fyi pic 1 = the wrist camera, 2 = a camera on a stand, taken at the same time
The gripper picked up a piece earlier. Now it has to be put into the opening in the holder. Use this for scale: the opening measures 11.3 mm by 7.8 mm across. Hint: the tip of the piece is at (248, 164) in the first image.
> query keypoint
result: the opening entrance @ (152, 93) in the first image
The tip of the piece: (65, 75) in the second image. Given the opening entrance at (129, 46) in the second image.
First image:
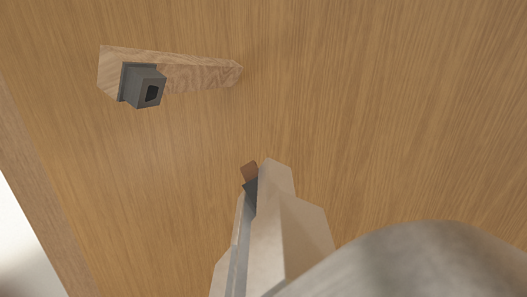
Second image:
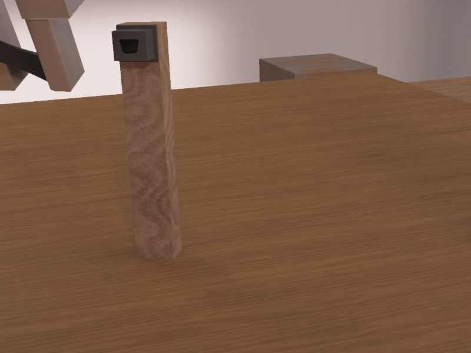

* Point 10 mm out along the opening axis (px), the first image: (165, 103)
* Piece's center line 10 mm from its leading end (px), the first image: (255, 180)
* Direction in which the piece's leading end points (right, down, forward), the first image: [-0.42, -0.85, 0.32]
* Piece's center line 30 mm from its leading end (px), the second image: (14, 56)
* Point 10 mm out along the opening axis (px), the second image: (122, 48)
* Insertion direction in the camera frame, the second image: [0.25, -0.32, 0.92]
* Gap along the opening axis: 70.6 mm
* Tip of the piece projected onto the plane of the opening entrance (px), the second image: (127, 53)
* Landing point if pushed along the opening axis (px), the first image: (157, 95)
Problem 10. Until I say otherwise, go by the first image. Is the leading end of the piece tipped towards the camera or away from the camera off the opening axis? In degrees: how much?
Away, 12°
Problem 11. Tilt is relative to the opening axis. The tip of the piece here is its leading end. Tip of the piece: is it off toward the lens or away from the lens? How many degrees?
Away from the lens, 12°
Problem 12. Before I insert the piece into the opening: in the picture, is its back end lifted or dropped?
Dropped
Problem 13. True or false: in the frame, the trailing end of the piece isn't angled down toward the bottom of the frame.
False
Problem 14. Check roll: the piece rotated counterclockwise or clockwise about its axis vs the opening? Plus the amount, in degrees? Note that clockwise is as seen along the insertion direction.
Clockwise, 19°
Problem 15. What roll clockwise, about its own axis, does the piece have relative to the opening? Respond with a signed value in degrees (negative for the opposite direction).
19
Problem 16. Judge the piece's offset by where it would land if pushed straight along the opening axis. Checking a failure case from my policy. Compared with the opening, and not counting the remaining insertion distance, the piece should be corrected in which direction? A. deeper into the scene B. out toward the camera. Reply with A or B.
B
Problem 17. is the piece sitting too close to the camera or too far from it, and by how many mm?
too far from the camera, 4.3 mm
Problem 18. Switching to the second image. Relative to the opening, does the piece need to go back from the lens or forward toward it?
Forward toward the lens, 2.8 mm.
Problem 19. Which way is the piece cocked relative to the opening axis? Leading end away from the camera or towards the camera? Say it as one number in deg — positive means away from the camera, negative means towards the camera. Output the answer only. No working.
-8
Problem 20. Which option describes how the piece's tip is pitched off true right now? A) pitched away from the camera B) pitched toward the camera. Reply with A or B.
B
